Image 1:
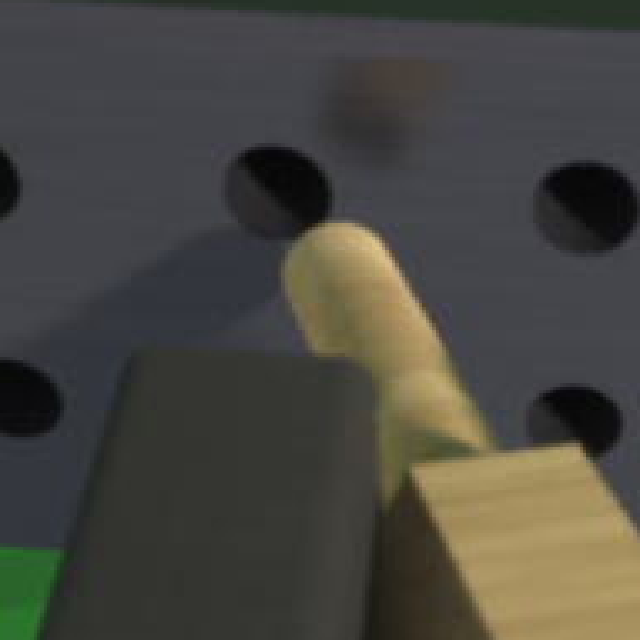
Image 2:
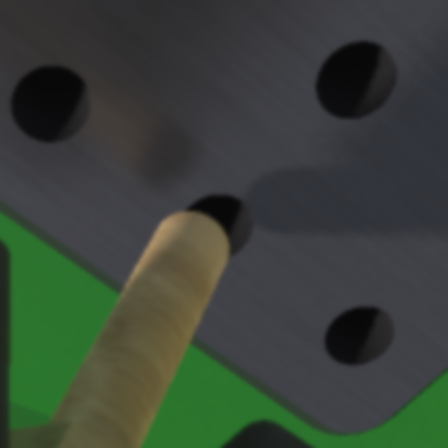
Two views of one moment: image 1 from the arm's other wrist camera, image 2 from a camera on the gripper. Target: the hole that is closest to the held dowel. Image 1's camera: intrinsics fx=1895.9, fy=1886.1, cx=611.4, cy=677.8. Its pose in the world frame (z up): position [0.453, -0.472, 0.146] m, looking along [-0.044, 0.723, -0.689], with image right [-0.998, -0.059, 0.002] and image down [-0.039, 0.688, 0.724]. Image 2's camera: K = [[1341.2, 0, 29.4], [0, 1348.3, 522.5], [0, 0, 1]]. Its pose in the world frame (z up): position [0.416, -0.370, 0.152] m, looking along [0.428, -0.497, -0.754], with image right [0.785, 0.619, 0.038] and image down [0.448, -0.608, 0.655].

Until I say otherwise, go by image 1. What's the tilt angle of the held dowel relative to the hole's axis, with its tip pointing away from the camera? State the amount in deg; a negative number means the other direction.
16
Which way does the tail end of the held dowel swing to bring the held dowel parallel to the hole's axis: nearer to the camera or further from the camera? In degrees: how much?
further, 16°
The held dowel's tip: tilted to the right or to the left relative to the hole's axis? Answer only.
left
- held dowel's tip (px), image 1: [336, 272]
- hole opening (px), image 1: [277, 193]
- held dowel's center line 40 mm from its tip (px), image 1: [509, 606]
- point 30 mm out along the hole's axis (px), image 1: [209, 502]
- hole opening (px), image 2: [215, 228]
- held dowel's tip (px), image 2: [192, 245]
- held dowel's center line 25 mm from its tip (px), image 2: [111, 402]
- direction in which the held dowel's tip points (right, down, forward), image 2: [0.33, -0.61, 0.72]
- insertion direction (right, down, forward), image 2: [-0.04, -0.66, 0.75]
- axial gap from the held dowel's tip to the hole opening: 8.2 mm
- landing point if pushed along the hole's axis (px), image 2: [180, 200]
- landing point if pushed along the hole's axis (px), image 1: [348, 199]
